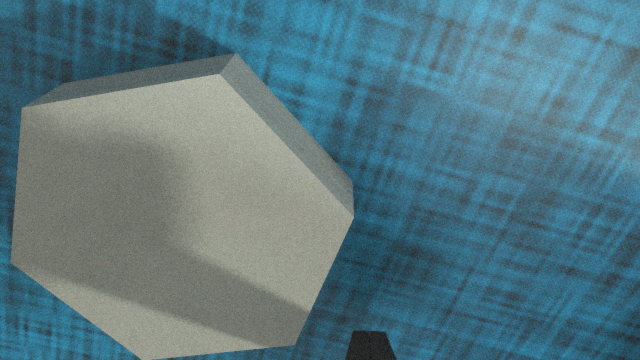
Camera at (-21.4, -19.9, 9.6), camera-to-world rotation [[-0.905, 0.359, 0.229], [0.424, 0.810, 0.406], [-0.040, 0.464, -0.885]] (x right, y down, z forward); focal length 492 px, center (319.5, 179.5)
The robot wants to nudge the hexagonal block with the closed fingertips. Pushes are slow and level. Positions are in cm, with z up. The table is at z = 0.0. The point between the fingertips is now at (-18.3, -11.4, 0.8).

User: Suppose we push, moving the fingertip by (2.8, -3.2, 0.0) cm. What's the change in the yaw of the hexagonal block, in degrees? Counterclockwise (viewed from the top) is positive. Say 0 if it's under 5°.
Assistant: -21

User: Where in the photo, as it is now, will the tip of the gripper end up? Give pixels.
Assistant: (202, 283)

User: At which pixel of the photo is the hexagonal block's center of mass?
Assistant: (185, 220)

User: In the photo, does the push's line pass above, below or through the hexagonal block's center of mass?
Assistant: Below it

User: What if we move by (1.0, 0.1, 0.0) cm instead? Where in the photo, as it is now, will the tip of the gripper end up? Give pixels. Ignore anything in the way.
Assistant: (334, 355)
